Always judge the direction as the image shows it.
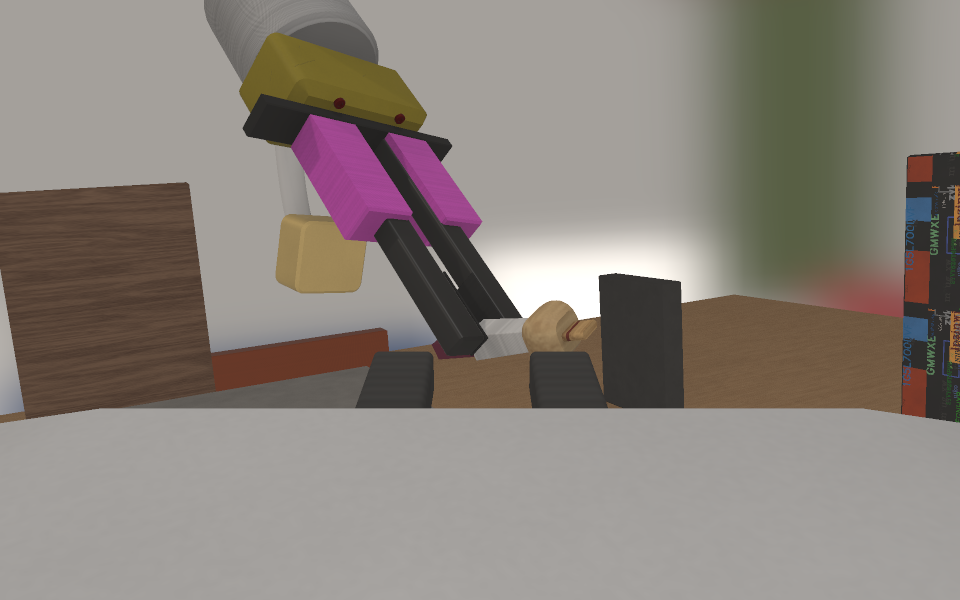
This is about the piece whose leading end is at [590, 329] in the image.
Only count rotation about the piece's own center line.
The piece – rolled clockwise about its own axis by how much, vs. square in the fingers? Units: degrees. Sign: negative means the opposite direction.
-29
